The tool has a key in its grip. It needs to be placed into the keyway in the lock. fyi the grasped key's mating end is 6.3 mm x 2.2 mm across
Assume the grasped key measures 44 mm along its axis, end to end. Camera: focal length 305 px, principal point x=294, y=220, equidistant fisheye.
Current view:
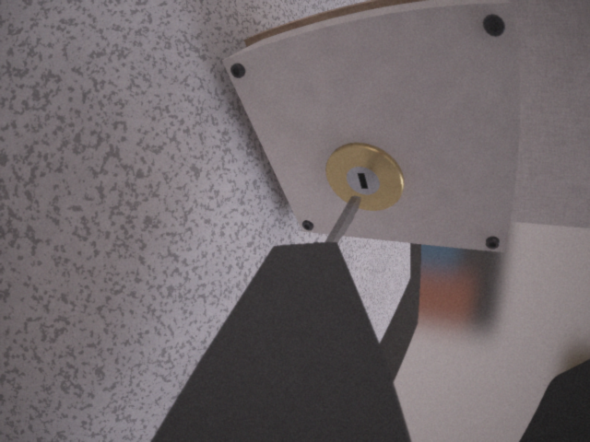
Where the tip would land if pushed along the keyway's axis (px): x=363, y=186
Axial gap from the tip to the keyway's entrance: 6.8 mm

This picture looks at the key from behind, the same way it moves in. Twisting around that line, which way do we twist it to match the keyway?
Counterclockwise.

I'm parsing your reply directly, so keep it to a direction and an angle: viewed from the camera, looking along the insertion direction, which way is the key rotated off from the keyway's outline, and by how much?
clockwise 12°
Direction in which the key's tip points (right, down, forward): [0.48, -0.68, 0.55]

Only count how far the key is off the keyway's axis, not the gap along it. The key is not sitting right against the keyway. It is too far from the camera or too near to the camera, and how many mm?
Too far from the camera, by 2.0 mm.
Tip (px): x=357, y=198
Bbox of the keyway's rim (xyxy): [357, 173, 368, 188]

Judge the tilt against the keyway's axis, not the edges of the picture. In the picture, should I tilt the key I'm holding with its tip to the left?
Yes

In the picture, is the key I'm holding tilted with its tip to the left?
No

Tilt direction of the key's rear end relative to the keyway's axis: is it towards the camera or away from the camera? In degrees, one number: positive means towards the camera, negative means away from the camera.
-1
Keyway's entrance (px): x=362, y=181
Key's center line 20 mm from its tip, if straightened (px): x=336, y=241
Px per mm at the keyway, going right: 2.8
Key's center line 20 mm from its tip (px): x=334, y=241
